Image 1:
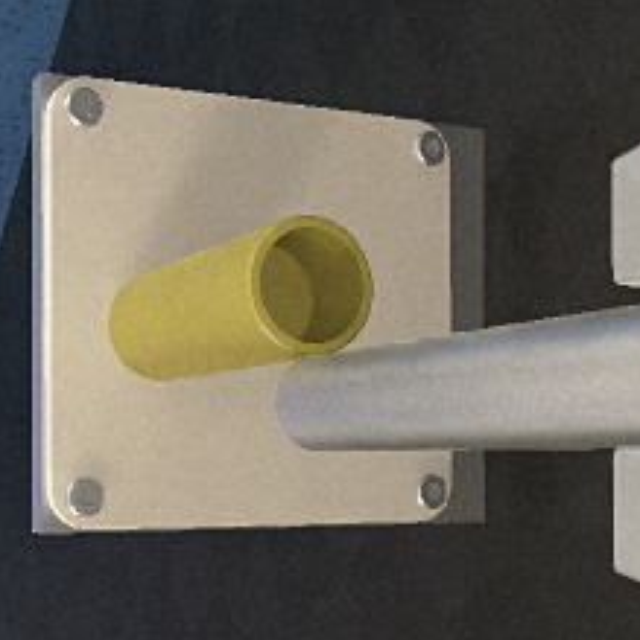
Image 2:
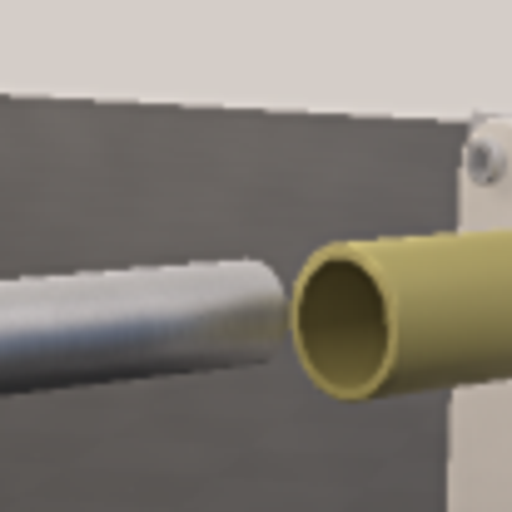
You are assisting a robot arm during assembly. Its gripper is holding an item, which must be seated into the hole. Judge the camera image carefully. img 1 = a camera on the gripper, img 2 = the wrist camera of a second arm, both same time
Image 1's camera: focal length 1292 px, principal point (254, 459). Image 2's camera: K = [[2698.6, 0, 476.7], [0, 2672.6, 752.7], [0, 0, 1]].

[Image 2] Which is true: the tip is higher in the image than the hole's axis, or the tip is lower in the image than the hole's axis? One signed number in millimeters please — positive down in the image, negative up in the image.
-2.5

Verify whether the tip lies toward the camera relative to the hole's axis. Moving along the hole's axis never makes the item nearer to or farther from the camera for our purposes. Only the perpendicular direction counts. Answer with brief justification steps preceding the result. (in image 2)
Image 2: tip at (252, 312), hole at (343, 323)
Image 1: tip at (318, 403), hole at (312, 285)
Let g be the gap along the axis, d the offset away from image 2's camera, and s the offset downward in image 2
s ≈ -2.5 mm
In image 2 it looks 10.6 mm out along the axis: 0.72 g + 0.69 d = 10.6
In image 1 it looks 15.0 mm across the axis (down is positive): 1.0 d + 0.07 s = 15.0
Solving: g = 0.2 mm, d = 15.2 mm
So: no
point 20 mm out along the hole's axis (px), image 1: (393, 263)
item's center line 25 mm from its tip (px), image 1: (423, 394)
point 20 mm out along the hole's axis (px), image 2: (213, 338)
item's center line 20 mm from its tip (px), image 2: (122, 326)
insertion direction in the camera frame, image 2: [0.68, -0.20, 0.70]
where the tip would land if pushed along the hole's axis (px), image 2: (253, 312)
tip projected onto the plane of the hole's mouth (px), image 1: (318, 403)
